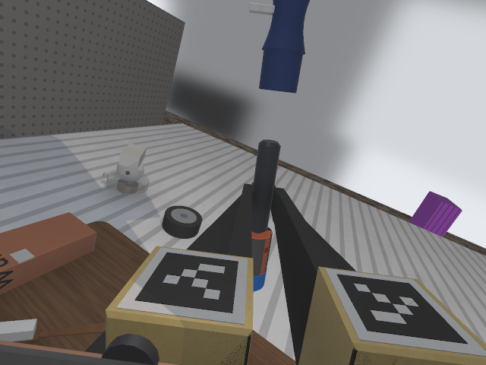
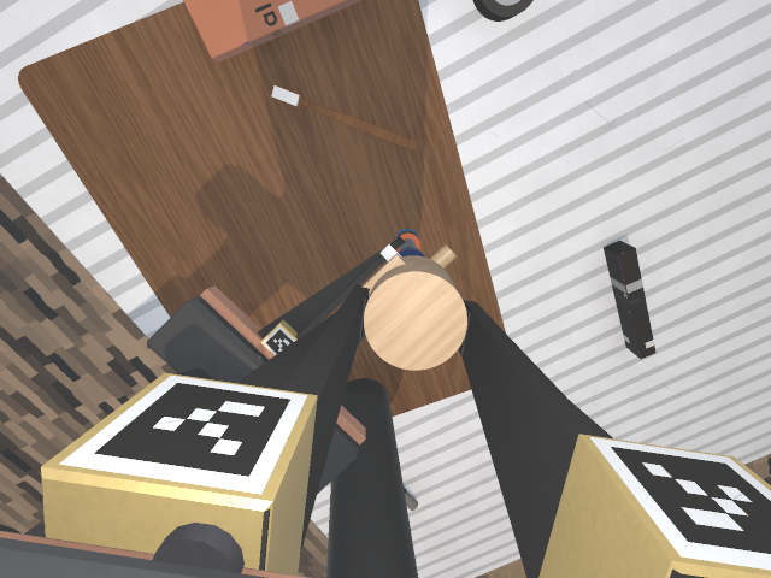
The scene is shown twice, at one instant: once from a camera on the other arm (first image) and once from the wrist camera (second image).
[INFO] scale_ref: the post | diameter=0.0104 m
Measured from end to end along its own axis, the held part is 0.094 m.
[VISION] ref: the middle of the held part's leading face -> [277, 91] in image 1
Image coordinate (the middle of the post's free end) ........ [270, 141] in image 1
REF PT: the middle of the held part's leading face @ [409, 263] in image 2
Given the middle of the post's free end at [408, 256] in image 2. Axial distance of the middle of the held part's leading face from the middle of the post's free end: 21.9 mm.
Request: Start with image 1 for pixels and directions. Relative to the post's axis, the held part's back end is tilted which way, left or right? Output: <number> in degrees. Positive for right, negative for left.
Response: 0
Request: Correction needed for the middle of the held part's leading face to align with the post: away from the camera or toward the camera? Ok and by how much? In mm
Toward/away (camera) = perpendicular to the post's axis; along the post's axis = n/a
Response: 0 mm
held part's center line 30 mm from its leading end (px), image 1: [289, 10]
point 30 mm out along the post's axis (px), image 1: [280, 70]
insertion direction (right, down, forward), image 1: [-0.11, 0.93, 0.34]
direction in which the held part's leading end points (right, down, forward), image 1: [-0.11, 0.93, 0.34]
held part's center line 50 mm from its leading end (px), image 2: [411, 286]
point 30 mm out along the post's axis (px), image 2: [409, 266]
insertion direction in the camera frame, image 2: [0.04, -0.23, 0.97]
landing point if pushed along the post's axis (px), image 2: [408, 256]
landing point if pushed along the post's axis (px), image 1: [270, 141]
